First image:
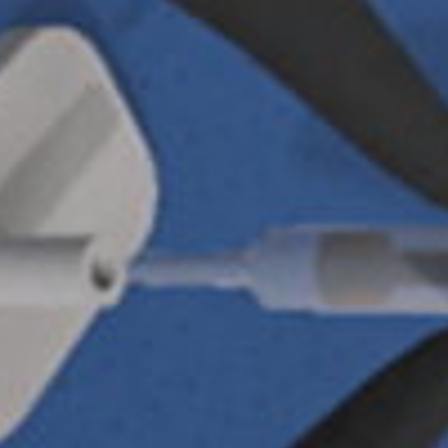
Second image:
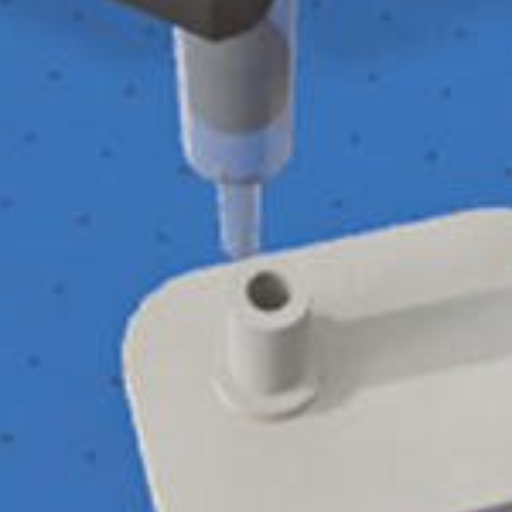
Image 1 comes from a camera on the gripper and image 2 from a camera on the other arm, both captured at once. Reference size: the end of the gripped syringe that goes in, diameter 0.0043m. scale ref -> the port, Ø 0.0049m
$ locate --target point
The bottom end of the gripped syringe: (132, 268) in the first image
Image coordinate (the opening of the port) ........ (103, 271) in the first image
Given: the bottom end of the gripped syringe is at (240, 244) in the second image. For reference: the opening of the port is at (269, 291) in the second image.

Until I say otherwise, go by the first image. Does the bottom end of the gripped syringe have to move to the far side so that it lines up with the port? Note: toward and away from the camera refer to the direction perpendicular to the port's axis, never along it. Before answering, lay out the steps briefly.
The first image: tip at (132, 268), port at (103, 271)
The second image: tip at (240, 244), port at (269, 291)
Let g be the gap along the axis, d the offset away from the first image's camera, and s the offset downward in the first image
s ≈ -0.3 mm
In the first image it looks 3.2 mm out along the axis: 0.81 g + 0.58 d = 3.2
In the second image it looks -2.9 mm across the axis (right is positive): 0.89 d - 0.46 s = -2.9
Solving: g = 6.4 mm, d = -3.4 mm
Answer: Yes
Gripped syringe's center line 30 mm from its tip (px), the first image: (361, 268)
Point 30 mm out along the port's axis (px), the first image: (325, 271)
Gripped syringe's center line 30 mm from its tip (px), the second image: (236, 67)
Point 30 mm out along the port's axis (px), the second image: (270, 129)
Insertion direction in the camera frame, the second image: [-0.04, 0.46, 0.89]
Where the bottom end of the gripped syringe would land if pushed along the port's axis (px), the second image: (241, 274)
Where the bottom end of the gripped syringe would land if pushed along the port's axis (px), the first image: (85, 268)
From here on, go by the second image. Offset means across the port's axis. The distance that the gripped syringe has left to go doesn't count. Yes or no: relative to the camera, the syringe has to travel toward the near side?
Yes
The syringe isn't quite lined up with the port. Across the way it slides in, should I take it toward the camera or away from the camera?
toward
